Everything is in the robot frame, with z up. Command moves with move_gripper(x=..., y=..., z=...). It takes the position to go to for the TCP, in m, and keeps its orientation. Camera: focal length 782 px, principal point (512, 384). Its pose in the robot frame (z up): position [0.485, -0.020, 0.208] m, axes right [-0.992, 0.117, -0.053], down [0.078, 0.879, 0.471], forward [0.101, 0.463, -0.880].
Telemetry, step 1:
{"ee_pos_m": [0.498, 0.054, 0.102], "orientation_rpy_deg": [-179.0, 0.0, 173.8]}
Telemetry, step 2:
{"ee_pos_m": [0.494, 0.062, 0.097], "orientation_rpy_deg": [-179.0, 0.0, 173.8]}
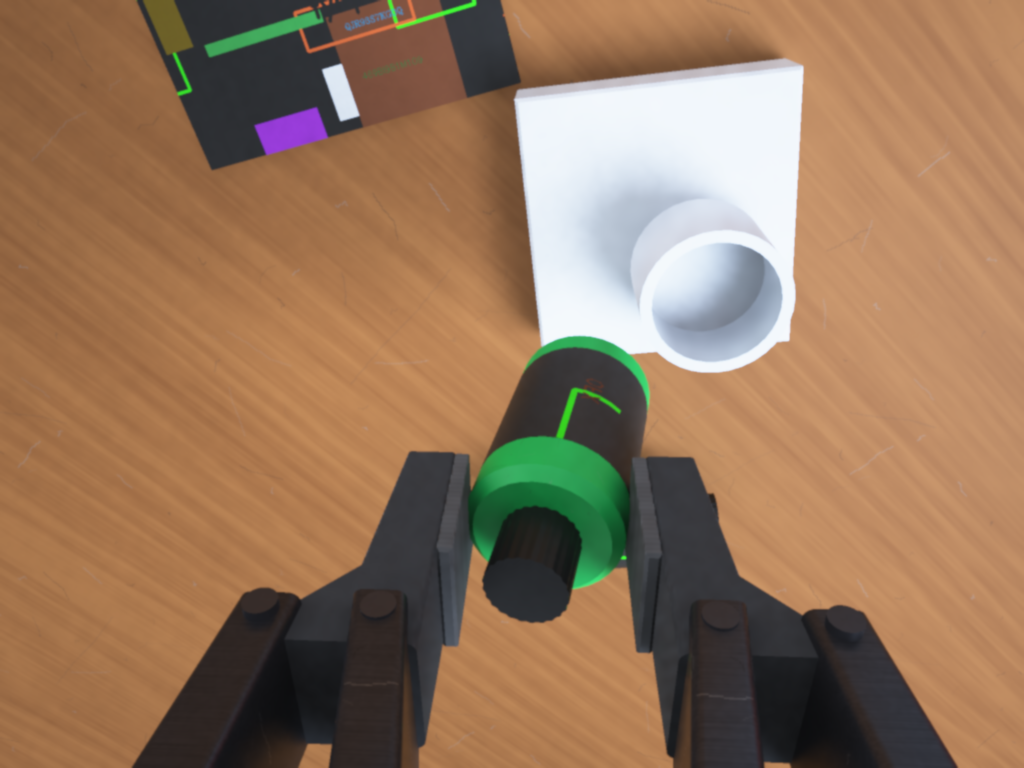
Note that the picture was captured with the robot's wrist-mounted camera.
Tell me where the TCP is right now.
[0.494, 0.062, 0.097]
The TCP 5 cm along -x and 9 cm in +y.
move_gripper(x=0.444, y=0.152, z=0.097)
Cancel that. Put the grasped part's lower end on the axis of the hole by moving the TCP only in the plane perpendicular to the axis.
move_gripper(x=0.464, y=0.052, z=0.097)
